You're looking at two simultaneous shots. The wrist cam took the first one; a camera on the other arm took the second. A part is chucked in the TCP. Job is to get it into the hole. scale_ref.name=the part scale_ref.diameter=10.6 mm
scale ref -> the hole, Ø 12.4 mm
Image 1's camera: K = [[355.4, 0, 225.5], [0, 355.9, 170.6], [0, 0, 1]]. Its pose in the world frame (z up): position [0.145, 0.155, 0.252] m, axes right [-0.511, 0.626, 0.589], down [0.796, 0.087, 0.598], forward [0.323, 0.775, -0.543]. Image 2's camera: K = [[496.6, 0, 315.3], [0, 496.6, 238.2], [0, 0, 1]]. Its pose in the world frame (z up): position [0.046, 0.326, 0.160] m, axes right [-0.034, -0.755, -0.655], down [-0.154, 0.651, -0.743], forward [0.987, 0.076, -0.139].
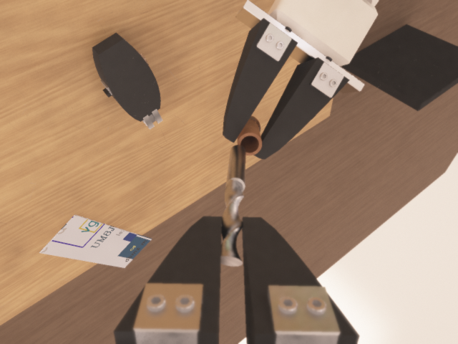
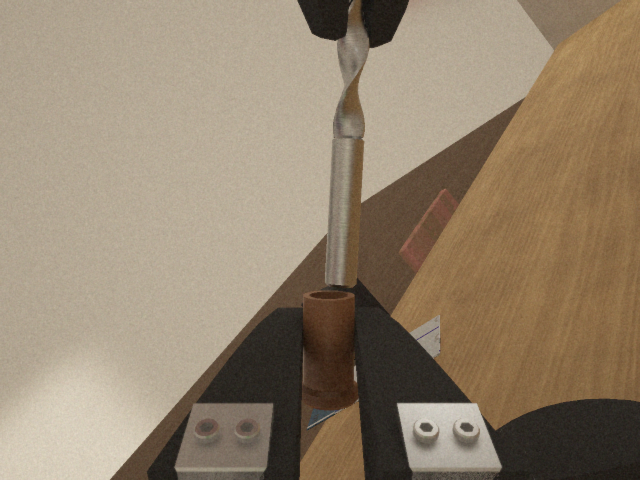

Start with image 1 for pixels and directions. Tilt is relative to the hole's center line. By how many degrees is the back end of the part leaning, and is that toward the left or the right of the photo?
3°, toward the left.
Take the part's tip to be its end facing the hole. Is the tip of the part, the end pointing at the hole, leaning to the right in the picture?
Yes
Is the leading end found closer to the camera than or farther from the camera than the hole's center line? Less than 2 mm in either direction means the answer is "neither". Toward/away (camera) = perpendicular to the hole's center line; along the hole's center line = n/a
Farther
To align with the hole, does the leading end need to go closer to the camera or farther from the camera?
Closer
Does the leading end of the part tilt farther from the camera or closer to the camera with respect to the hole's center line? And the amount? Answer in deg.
1° farther
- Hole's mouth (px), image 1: [249, 144]
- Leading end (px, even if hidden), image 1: [238, 151]
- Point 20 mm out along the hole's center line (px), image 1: [251, 156]
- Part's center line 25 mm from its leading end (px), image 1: [236, 167]
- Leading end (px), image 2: [340, 286]
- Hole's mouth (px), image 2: [328, 295]
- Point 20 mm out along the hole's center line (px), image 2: [328, 232]
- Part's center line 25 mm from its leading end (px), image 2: [344, 211]
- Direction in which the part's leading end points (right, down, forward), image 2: [-0.05, 1.00, 0.06]
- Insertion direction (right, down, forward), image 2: [0.00, 1.00, 0.08]
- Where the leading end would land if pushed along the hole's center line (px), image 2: [340, 290]
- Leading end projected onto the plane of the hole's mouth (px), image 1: [237, 150]
